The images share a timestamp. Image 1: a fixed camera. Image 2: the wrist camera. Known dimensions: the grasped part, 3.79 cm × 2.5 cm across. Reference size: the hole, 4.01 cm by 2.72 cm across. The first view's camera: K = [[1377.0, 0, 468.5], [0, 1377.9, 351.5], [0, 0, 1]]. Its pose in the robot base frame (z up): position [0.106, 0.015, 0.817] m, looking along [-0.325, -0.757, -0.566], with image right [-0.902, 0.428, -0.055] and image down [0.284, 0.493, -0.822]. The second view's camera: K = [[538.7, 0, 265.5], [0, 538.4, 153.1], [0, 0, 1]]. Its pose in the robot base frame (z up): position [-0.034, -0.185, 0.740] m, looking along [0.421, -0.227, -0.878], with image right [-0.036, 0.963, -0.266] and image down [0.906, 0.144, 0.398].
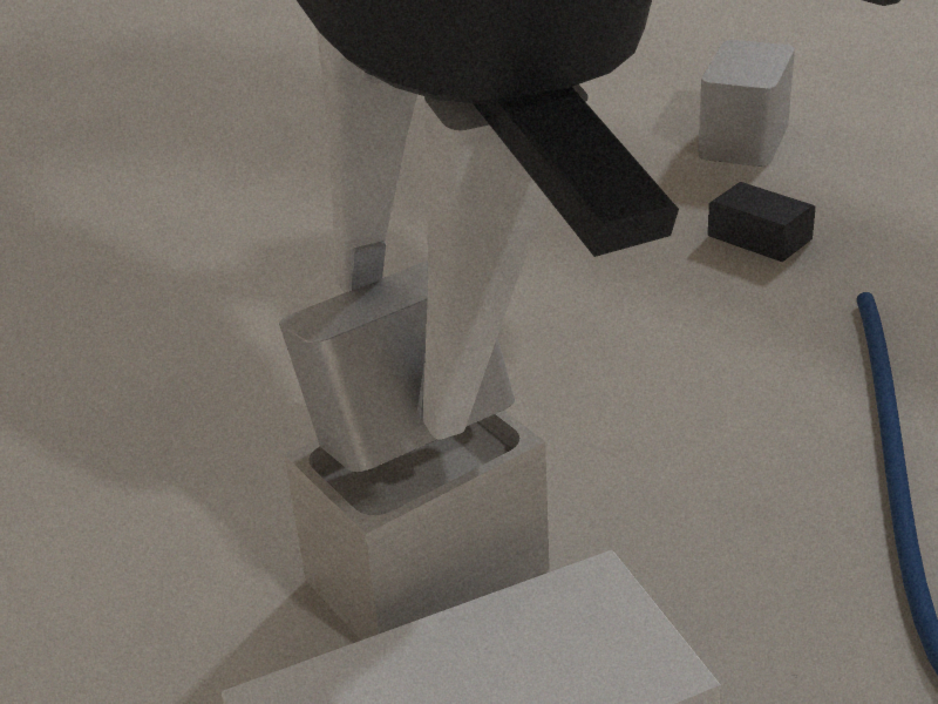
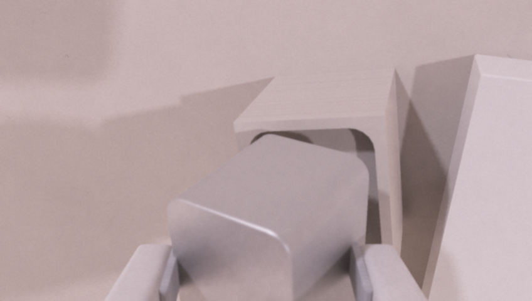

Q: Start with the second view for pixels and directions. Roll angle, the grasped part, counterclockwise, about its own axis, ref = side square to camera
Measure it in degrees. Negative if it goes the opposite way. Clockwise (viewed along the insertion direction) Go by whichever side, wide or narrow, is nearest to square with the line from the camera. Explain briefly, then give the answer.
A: Across its leading end, its midline runs from (261, 206) to (365, 241)
Square to the camera, that would run from (268, 182) to (354, 266)
So it's rolled about 34° counterclockwise
=> 34

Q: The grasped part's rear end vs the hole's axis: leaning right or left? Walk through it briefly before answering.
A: Leading end at (310, 223)
20 mm back along its center line: (257, 278)
If it were straight, that would be at (288, 280)
The difference has a component of 30.8 px left
At about 5.54 px/mm, that's 30.8 / 5.54 = 5.6 mm
Its rear end leans asin(5.6 / 20) = 16° that way, so its leading end points right
=> left

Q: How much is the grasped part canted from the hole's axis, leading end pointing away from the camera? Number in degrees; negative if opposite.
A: -9

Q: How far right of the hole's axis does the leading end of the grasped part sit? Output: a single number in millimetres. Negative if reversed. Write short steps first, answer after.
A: Leading end at (310, 223), hole at (317, 214)
Gap along the axis ≈ 6.0 mm
Pushed straight in, it lands at (315, 209)
Its miss has a component of 2.9 px left
Scale that way ≈ 4.56 px/mm
Offset = 2.9 / 4.56 = 0.6 mm
=> -0.6

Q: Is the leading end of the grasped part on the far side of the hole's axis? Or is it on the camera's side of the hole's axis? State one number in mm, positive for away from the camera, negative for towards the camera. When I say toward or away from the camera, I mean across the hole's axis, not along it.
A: -1.0

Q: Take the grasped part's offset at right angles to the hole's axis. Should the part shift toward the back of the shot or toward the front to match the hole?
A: Toward the back

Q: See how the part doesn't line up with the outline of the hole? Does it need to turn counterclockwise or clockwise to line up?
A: counterclockwise

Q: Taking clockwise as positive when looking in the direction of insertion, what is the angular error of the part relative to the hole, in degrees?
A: 8°
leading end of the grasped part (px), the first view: (416, 423)
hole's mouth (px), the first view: (414, 448)
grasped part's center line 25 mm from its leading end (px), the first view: (382, 312)
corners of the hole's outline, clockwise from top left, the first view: (299, 455), (454, 382), (529, 440), (369, 522)
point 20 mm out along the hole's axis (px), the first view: (406, 370)
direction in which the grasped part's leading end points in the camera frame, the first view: [0.26, 0.91, 0.33]
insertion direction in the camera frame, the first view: [0.06, 0.82, 0.57]
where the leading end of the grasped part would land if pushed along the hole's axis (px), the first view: (418, 445)

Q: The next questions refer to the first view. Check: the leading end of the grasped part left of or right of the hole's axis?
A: right

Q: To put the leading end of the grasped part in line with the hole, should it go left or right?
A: left
